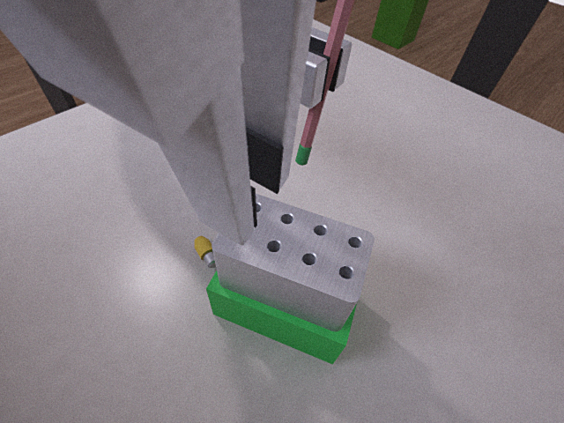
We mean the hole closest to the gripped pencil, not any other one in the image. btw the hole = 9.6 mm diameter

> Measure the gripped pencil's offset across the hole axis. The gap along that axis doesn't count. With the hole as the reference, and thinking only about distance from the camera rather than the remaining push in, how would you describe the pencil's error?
Closer to the camera than the target

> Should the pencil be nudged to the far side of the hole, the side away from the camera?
Yes

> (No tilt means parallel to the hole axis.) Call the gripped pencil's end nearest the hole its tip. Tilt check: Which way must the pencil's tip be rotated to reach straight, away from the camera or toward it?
The tip must be rotated 8° away from the camera.

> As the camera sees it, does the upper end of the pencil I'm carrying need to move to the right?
No

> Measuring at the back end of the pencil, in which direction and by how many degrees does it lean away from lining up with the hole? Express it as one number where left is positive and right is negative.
-6°

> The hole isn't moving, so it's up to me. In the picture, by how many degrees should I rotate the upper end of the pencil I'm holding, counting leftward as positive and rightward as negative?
6°

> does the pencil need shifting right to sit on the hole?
no

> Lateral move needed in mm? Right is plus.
-4.5 mm

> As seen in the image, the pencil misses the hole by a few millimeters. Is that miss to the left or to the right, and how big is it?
To the right, 4.5 mm
